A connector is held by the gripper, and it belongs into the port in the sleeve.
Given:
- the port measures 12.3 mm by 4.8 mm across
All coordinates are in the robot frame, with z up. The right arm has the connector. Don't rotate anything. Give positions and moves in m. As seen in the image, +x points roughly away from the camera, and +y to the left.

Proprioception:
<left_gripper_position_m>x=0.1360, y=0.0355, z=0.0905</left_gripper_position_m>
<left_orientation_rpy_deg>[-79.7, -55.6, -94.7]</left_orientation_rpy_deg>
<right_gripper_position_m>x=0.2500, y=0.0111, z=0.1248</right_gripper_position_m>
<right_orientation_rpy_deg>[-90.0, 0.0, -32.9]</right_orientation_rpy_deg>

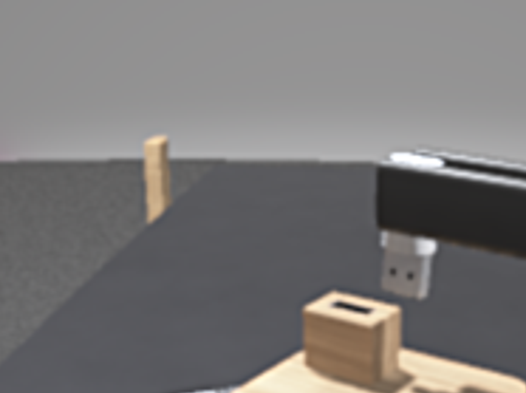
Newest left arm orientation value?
[-79.7, -55.6, -94.7]
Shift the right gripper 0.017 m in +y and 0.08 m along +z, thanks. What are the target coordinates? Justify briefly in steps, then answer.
Now at x=0.2500, y=0.0111, z=0.1248
Move by x=0.0000, y=0.0170, z=0.0800
x: 0.2500 + 0.0000 = 0.2500
y: 0.0111 + 0.0170 = 0.0281
z: 0.1248 + 0.0800 = 0.2048
Answer: x=0.2500, y=0.0281, z=0.2048
